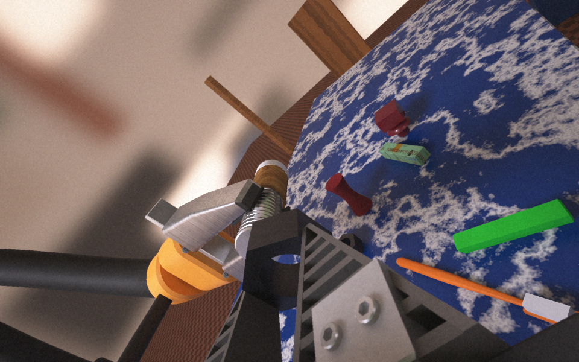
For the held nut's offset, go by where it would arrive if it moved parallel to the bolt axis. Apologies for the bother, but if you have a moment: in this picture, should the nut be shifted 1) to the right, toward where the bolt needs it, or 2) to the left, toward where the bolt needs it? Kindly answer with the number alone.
2
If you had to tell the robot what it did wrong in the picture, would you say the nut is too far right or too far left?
I'd say it's too far right.
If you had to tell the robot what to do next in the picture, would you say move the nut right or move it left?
I'd say move it left.
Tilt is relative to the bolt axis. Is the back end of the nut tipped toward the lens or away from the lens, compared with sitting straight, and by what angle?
Away from the lens, 2°
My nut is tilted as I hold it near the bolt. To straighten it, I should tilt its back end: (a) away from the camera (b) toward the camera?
b
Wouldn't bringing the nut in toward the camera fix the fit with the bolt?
No
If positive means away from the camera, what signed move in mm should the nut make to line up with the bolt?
+7 mm
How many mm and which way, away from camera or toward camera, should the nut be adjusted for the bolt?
7 mm away from the camera.
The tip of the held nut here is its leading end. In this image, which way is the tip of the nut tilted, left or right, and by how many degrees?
Left, 2 degrees
